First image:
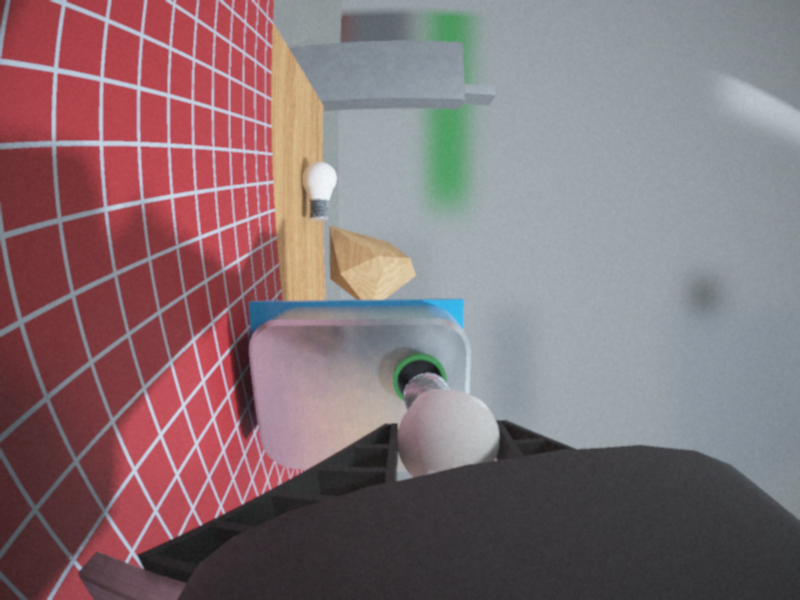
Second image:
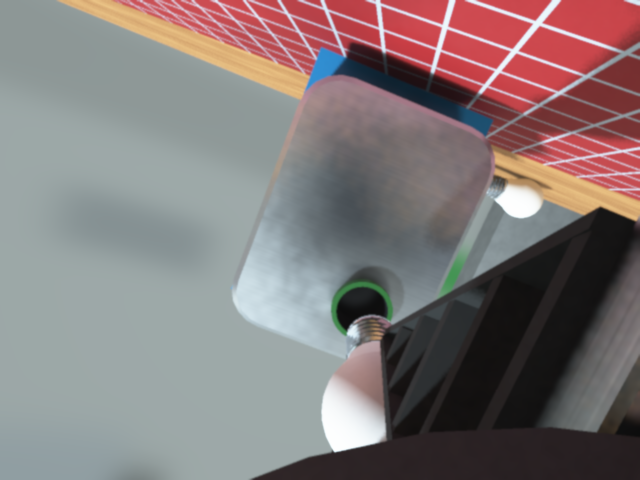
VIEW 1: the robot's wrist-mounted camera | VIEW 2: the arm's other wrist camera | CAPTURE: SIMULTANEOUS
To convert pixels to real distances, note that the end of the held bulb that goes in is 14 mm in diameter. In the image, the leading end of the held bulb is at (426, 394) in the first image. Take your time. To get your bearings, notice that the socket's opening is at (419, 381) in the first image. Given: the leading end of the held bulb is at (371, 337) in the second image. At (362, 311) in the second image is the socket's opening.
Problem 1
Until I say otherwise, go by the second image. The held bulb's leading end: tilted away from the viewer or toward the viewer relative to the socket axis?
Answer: toward
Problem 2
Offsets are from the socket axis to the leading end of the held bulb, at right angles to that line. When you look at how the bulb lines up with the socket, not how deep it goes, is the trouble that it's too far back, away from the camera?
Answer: Yes
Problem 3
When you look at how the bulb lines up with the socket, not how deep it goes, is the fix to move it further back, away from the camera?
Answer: No
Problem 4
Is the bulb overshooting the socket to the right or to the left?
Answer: right
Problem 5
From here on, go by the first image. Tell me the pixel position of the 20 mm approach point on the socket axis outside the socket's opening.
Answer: (424, 404)
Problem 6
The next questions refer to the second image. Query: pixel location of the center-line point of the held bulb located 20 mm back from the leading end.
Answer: (378, 383)
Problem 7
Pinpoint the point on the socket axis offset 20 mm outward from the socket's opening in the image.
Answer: (369, 339)
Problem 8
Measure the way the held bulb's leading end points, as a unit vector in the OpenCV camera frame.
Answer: [0.05, -0.28, 0.96]
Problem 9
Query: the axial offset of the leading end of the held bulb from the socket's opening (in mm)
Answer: 15.9
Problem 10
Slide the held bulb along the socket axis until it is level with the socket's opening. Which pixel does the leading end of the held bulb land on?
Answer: (365, 316)
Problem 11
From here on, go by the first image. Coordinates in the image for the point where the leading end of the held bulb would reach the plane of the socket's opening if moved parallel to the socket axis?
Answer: (422, 376)
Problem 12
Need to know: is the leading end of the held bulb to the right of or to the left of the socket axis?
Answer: right
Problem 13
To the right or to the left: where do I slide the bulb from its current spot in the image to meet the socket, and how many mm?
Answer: To the left, 1.1 mm
